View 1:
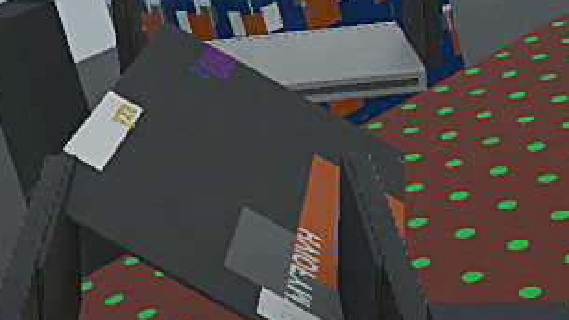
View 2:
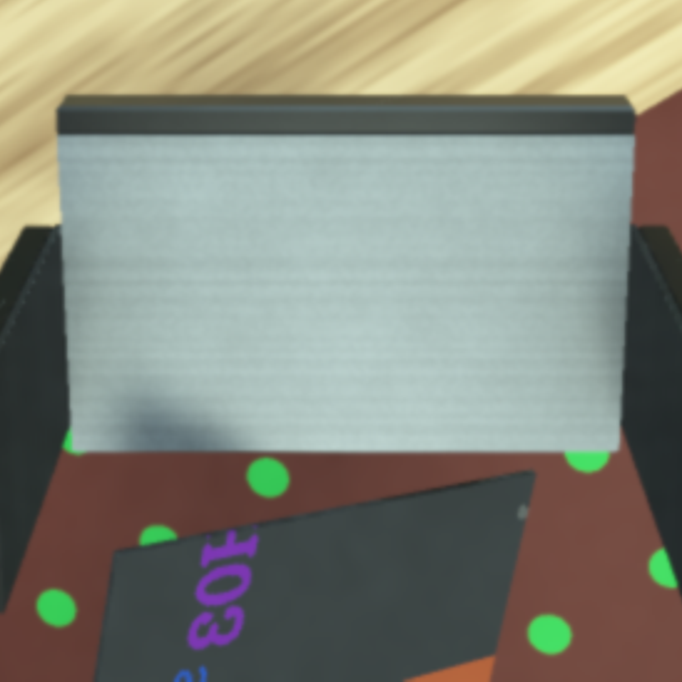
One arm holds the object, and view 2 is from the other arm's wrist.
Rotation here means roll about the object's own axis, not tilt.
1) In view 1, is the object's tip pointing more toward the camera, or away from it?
away
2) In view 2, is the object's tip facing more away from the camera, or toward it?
toward
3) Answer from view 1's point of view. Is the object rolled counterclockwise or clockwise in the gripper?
clockwise
